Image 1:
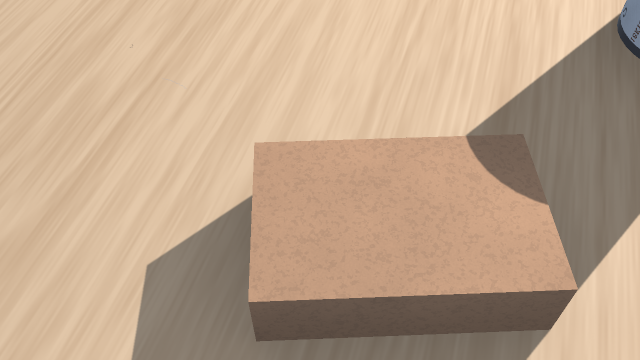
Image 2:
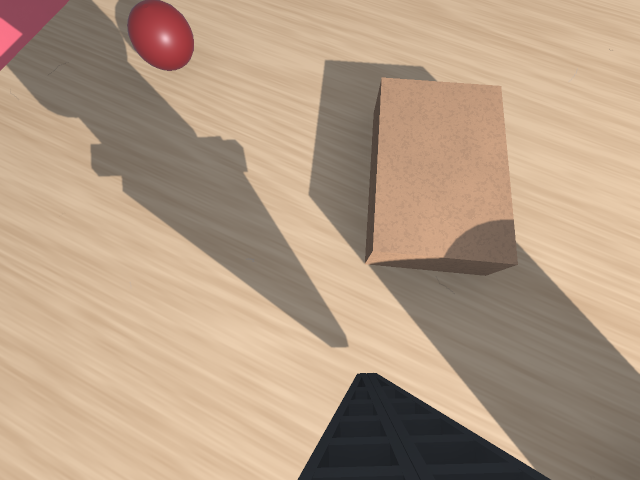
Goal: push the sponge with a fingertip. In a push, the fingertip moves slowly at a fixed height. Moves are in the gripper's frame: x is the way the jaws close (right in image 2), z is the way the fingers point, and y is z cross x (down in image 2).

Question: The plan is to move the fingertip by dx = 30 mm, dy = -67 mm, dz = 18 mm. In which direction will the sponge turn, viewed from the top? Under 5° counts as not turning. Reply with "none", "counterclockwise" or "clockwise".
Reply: none
